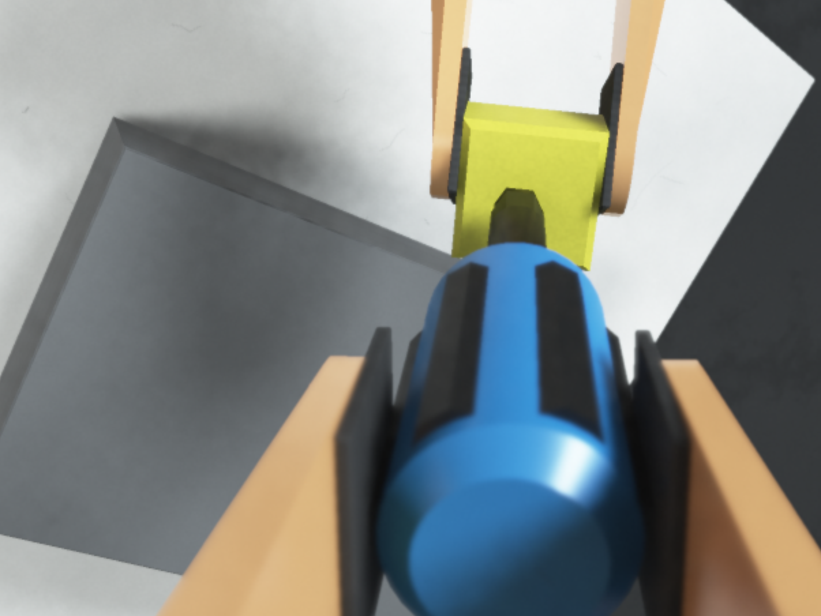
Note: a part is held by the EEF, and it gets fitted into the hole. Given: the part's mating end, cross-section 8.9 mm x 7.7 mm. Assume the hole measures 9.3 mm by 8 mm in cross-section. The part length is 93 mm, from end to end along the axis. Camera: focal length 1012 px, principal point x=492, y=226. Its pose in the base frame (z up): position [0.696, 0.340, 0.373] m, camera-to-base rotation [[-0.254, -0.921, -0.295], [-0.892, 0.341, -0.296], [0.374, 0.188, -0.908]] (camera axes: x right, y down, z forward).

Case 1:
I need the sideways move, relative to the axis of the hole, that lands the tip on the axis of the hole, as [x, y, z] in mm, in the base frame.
[-1.3, 0.4, -0.2]
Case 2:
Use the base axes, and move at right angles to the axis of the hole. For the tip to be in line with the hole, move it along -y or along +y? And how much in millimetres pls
+y, 0.4 mm
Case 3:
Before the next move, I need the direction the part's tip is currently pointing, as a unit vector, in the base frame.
[0.00, -0.42, -0.91]
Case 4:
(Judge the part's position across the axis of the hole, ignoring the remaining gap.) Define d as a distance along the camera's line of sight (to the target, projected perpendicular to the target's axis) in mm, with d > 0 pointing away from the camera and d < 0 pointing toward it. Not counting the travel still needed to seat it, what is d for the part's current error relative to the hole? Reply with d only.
-1.4
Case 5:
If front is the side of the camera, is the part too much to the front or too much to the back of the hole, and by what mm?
Too much to the front, 1.4 mm.
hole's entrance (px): x=517, y=211
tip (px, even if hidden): x=517, y=213
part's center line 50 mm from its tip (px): x=514, y=339
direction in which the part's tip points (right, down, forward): [0.03, -0.31, 0.95]
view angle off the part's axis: 17.5 degrees
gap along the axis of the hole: 5.5 mm
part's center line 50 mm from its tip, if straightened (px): x=514, y=339
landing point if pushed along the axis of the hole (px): x=518, y=203
